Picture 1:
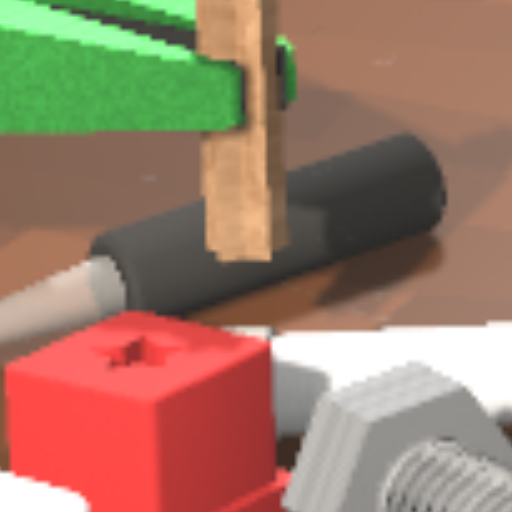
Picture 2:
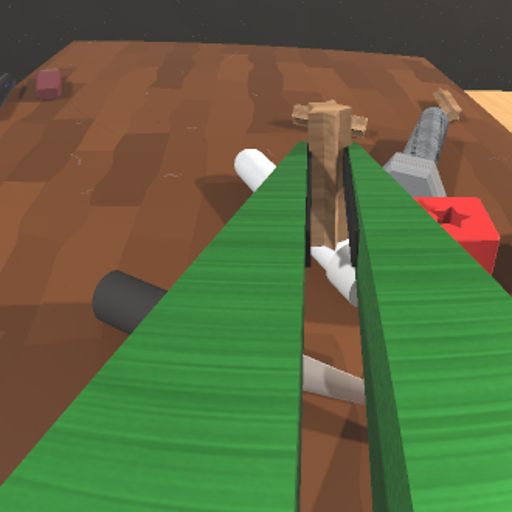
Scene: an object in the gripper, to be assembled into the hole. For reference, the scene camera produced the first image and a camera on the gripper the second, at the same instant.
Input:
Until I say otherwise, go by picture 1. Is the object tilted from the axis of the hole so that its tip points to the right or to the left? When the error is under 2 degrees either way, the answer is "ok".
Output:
ok
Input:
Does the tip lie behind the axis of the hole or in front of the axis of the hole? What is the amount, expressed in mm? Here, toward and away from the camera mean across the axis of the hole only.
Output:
36.0 mm behind
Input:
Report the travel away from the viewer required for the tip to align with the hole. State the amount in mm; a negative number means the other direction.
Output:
-36.0
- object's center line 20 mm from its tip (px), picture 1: (240, 110)
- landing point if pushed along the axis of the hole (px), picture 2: (327, 241)
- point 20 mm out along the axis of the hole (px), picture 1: (132, 204)
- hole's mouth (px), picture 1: (139, 354)
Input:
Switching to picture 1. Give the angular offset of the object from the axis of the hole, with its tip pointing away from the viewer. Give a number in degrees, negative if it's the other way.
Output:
-2
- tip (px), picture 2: (327, 240)
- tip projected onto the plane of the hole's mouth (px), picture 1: (247, 255)
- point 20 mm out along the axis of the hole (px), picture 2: (458, 156)
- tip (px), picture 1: (246, 253)
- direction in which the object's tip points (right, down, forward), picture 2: [0.02, 0.90, 0.44]
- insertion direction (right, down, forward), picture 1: [0.02, 0.98, 0.20]
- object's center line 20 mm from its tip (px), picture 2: (327, 175)
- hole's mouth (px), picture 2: (450, 217)
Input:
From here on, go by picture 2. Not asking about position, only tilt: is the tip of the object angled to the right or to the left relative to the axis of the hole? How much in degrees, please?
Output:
1 degree right
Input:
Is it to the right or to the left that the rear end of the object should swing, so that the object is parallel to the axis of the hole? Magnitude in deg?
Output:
1 degree right
